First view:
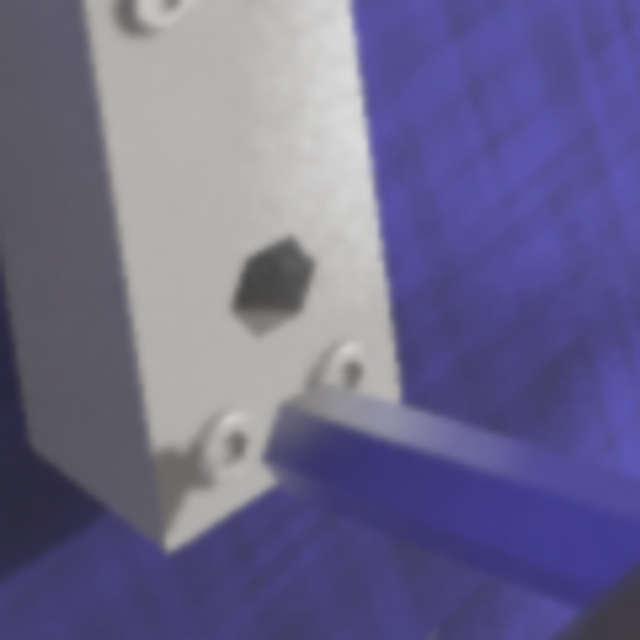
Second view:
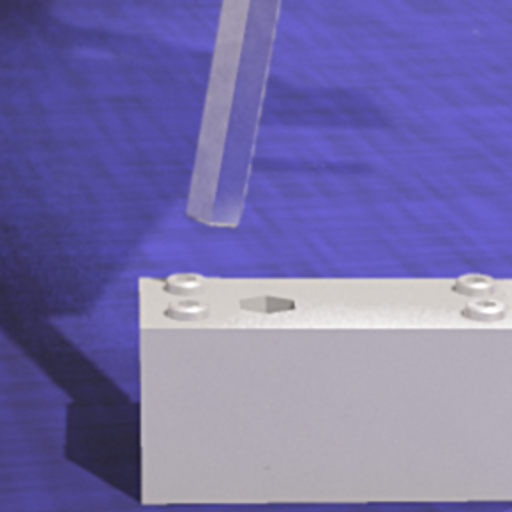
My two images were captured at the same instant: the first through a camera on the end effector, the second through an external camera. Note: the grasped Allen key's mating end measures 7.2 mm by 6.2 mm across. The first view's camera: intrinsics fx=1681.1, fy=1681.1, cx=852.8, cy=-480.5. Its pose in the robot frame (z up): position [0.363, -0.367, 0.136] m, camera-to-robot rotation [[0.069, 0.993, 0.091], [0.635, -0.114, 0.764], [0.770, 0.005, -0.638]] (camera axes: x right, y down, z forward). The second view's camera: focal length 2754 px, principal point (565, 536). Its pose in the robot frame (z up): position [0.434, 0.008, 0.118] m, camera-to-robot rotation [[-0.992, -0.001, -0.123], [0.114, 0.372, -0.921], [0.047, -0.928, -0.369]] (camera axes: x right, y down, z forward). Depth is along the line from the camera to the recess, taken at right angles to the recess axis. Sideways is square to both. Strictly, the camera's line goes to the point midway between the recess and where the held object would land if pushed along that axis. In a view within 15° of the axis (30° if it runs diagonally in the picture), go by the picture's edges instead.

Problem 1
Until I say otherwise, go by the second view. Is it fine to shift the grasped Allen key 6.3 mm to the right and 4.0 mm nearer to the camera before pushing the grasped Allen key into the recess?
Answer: Not yet. Swing the grasped Allen key's back end 10 degrees to the left, pivoting on its tip. Twist it 8 degrees anticlockwise, as seen from its back end. Then make that move, and slide it straight in.
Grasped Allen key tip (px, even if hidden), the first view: (303, 436)
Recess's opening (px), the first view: (274, 286)
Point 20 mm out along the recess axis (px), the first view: (436, 373)
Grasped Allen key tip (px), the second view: (213, 218)
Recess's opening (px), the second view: (267, 304)
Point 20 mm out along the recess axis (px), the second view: (268, 137)
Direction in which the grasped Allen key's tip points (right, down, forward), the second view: [-0.21, 0.91, 0.35]
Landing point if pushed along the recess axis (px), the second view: (213, 293)
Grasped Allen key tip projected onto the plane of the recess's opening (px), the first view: (233, 392)
